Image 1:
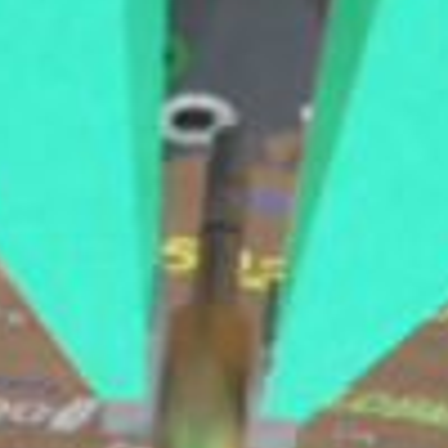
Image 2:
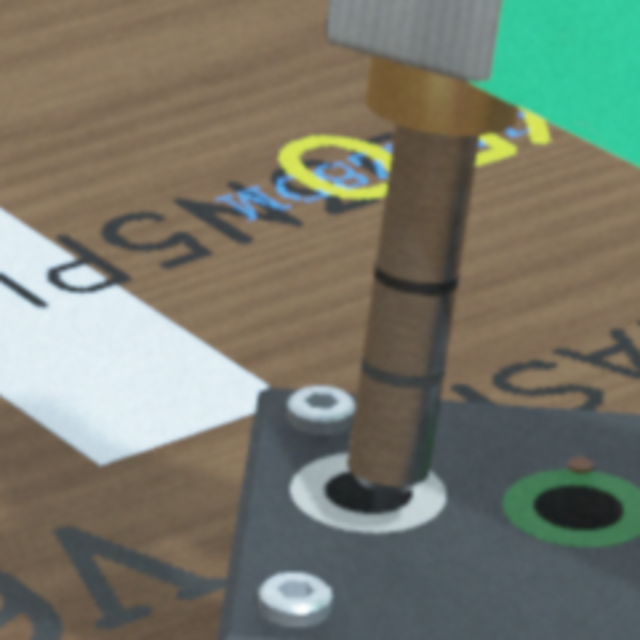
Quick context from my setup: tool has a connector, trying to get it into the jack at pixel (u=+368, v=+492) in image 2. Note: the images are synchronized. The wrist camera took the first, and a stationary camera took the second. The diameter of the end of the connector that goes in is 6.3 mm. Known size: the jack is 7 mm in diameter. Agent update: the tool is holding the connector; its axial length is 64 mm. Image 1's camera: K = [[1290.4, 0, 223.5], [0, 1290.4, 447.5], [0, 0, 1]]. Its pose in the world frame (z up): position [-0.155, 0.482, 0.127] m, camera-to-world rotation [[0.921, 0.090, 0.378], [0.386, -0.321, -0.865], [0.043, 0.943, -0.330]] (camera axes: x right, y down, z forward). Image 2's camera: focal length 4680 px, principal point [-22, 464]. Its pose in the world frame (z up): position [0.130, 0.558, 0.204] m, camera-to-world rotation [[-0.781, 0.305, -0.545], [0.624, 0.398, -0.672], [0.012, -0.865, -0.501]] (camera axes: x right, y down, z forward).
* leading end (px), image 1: [233, 133]
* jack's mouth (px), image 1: [193, 119]
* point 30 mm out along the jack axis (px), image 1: [200, 305]
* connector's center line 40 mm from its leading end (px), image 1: [203, 391]
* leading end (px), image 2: [386, 480]
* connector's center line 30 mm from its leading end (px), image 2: [440, 109]
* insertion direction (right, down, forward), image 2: [-0.01, 0.87, 0.50]
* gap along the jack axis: 5.0 mm
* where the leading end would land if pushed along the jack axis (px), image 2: [382, 536]
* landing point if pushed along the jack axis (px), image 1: [231, 103]

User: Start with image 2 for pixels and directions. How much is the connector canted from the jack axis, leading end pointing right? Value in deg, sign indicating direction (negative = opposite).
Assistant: -4

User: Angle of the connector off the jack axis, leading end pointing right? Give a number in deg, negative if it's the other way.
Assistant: -4

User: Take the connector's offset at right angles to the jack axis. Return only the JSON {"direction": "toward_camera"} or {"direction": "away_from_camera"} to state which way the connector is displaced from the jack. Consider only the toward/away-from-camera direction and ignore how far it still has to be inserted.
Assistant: {"direction": "toward_camera"}

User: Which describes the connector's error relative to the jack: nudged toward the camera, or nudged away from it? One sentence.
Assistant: It's nudged toward the camera.

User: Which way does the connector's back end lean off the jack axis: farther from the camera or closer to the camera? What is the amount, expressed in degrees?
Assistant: farther, 7 deg

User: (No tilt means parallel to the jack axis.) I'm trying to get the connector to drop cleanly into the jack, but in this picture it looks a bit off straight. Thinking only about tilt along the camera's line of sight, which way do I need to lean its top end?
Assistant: Toward the camera

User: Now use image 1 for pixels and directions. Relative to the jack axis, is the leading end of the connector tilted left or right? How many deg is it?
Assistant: right, 8 deg
